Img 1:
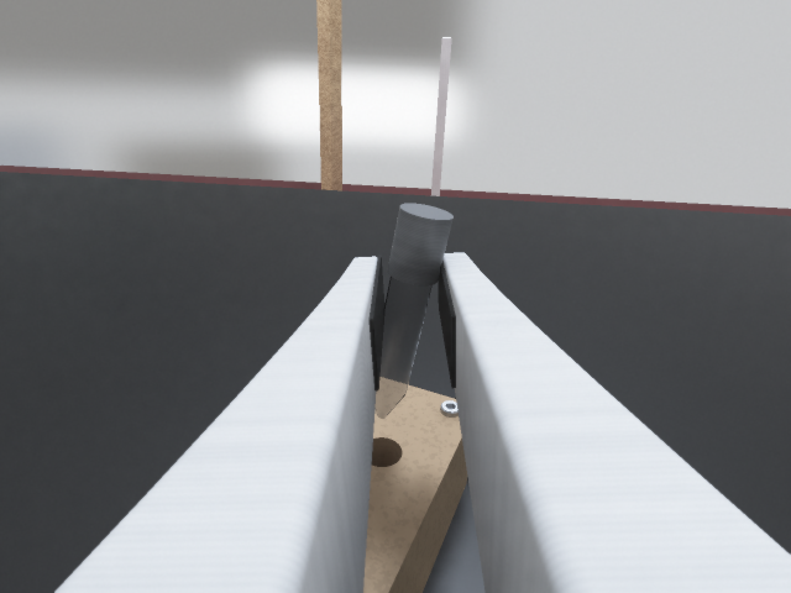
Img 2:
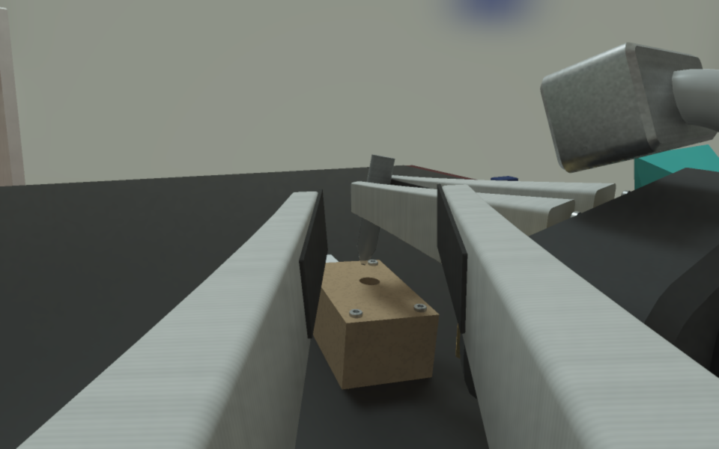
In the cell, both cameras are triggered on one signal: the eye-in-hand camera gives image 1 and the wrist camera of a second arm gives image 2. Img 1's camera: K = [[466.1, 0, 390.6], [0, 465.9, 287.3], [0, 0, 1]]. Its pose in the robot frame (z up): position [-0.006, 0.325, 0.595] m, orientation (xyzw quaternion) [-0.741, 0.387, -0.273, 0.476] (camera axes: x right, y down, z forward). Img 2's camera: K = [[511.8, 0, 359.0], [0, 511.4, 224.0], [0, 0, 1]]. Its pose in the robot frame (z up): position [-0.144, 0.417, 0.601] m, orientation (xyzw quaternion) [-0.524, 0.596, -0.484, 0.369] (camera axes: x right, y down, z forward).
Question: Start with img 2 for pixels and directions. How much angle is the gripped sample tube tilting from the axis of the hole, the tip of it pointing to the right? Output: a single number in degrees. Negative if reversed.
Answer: -6

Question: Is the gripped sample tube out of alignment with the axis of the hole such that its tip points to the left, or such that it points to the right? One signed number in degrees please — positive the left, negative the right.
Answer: 6

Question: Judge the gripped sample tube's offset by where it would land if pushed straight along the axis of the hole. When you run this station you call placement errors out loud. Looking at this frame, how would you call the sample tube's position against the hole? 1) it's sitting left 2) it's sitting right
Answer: 1

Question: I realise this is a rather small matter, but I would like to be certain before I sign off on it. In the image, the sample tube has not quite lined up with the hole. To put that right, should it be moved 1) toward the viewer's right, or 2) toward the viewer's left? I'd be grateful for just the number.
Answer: 1

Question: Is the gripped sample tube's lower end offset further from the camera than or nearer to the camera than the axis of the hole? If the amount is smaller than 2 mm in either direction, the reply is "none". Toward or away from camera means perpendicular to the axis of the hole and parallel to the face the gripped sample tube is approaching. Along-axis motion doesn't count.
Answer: further

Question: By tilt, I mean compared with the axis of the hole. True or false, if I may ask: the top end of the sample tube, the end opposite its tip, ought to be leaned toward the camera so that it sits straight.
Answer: True

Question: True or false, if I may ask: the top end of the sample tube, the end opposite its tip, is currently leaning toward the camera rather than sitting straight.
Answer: False
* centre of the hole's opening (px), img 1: (381, 451)
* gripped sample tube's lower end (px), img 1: (381, 415)
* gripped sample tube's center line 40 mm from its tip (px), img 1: (417, 252)
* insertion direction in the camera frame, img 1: [-0.04, 0.92, 0.40]
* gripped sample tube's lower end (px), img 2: (363, 264)
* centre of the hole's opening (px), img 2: (369, 281)
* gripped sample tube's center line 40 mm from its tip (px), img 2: (379, 175)
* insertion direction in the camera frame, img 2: [-0.07, 0.96, 0.26]
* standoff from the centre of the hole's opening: 6.6 mm
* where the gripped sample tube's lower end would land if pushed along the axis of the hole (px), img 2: (362, 278)
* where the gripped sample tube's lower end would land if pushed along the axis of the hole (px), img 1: (380, 438)

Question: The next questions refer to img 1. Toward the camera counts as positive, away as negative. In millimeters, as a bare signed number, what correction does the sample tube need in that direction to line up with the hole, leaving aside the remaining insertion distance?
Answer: 4.4

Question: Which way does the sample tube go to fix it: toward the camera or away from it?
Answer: Toward the camera, 4.4 mm.
